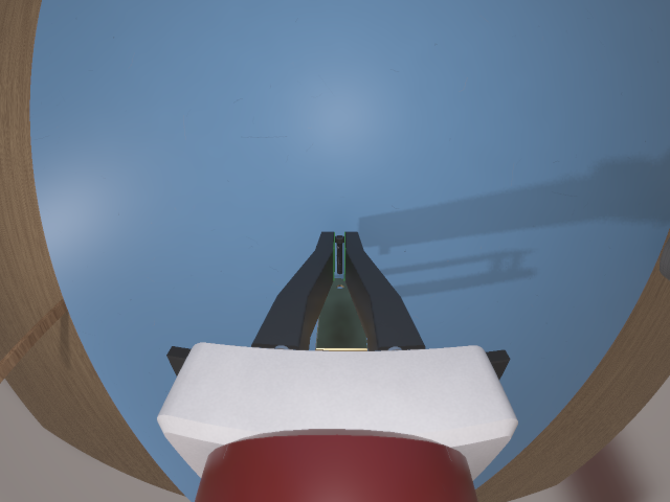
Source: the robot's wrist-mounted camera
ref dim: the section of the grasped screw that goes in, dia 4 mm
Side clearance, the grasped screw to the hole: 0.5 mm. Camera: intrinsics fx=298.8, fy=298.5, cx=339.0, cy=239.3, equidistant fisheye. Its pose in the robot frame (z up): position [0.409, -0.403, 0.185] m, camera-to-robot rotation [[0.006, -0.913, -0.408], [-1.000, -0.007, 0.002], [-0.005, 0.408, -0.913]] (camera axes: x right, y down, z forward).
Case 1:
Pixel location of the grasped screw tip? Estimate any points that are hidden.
(340, 272)
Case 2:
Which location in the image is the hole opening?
(340, 286)
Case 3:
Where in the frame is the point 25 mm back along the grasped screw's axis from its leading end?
(339, 237)
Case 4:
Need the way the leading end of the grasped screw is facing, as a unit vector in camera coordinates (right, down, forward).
[0.01, 0.91, 0.41]
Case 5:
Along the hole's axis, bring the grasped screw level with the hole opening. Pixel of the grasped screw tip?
(339, 290)
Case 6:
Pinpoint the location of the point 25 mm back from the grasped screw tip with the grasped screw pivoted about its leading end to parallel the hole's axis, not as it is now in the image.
(340, 237)
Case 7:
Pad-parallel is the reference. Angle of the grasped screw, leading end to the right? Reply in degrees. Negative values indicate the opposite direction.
1
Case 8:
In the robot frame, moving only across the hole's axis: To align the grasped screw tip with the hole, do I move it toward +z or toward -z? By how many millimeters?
-z, 4 mm
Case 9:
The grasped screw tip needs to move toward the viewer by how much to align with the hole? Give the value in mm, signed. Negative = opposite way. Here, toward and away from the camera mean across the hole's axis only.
-4
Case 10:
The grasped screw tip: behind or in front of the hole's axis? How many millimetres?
In front, 4 mm
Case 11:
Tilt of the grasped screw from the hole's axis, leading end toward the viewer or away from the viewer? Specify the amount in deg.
0°
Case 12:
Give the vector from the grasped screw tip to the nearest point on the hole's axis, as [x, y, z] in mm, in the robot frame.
[0.0, -0.2, -4.0]
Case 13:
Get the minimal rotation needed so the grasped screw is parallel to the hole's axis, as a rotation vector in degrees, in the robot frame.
[0, 0, -1]
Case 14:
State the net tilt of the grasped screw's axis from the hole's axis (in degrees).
1°
